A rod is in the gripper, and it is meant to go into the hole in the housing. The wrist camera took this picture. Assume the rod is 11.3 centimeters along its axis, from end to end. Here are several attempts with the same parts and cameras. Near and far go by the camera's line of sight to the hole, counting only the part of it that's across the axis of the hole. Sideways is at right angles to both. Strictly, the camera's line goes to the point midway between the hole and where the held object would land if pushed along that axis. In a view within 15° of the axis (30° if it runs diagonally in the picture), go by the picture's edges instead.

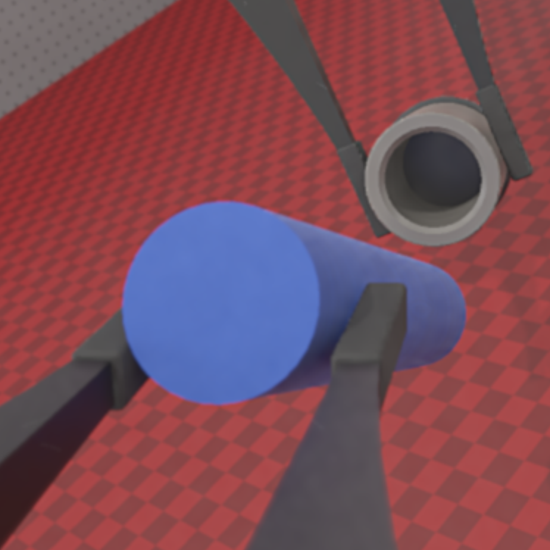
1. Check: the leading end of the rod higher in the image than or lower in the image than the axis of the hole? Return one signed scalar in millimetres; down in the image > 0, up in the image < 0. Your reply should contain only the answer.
25.7
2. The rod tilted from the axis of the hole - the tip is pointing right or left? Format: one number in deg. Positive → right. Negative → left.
3
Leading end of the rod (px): (414, 314)

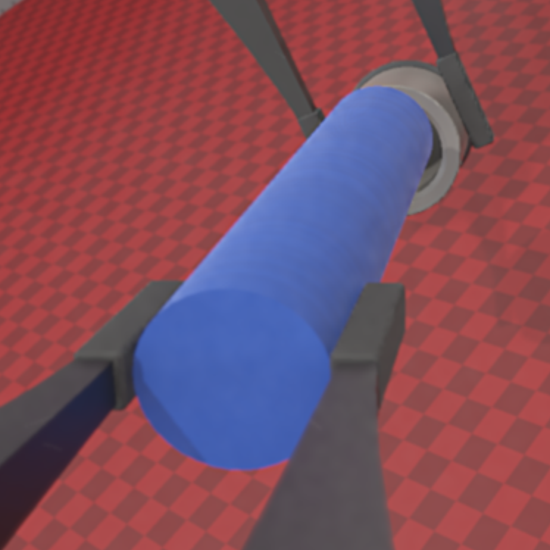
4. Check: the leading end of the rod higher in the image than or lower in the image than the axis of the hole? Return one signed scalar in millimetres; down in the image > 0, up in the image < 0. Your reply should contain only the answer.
-8.1
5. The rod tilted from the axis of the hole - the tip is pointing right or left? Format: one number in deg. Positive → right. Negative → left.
0
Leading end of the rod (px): (379, 137)

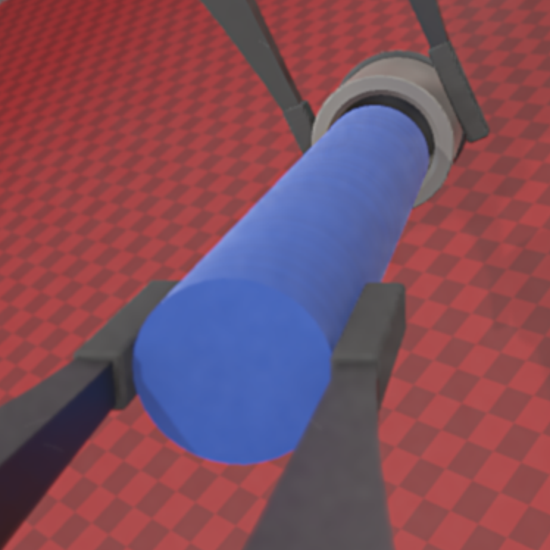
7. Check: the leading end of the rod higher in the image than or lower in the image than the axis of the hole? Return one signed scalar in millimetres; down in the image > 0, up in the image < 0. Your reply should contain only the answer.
0.3
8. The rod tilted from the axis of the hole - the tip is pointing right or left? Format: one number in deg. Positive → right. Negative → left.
0
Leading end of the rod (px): (376, 157)

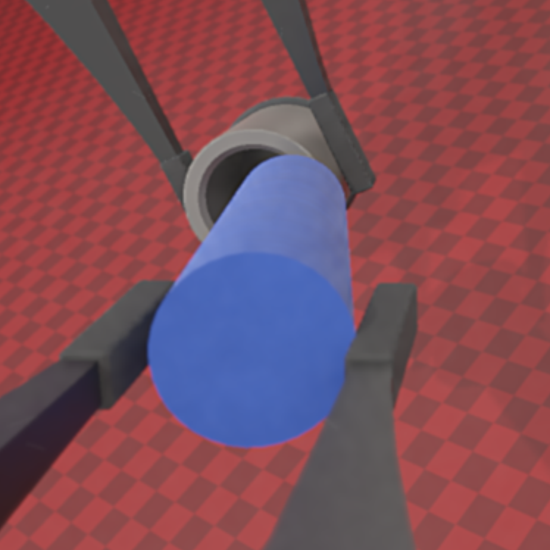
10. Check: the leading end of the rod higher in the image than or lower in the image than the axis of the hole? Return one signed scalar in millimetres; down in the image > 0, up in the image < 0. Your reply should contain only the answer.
0.3
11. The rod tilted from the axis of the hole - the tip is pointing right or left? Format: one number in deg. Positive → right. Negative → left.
-11
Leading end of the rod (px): (292, 207)

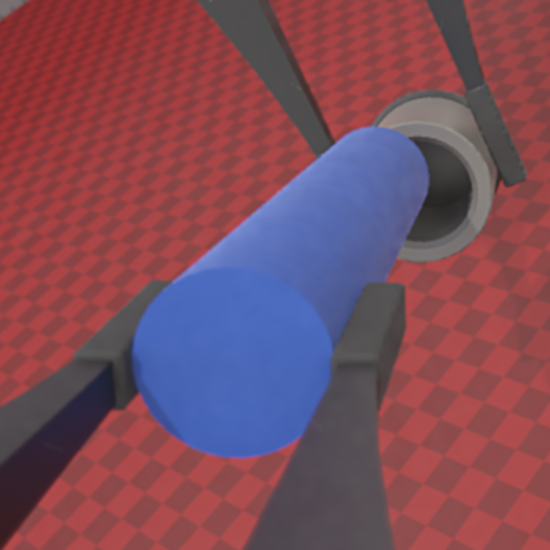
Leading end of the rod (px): (376, 178)

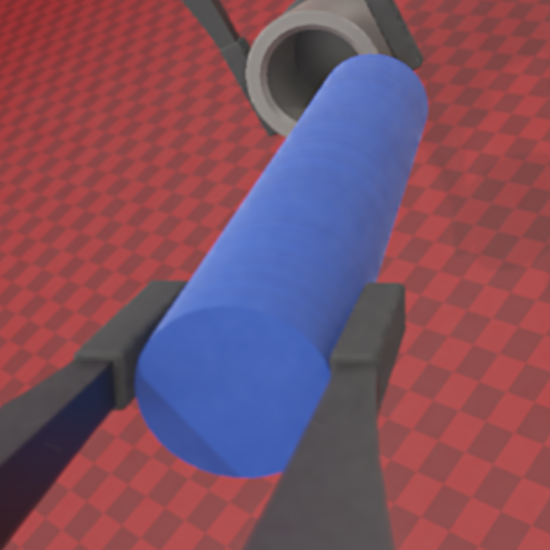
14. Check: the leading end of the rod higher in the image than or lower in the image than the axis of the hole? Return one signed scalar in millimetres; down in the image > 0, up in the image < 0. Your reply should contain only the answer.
1.0
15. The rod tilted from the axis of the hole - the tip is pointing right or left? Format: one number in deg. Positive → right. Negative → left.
0
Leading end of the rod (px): (374, 105)

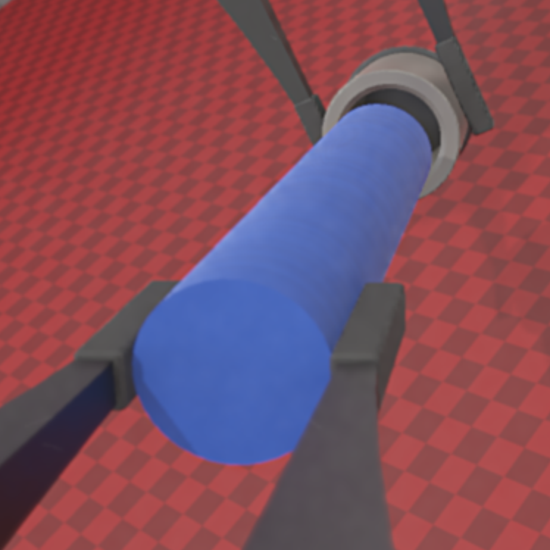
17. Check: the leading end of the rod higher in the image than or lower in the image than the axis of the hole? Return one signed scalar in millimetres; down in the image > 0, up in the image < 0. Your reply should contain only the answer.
0.0
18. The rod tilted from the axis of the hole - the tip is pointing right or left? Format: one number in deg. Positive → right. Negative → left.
0
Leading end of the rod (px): (379, 156)
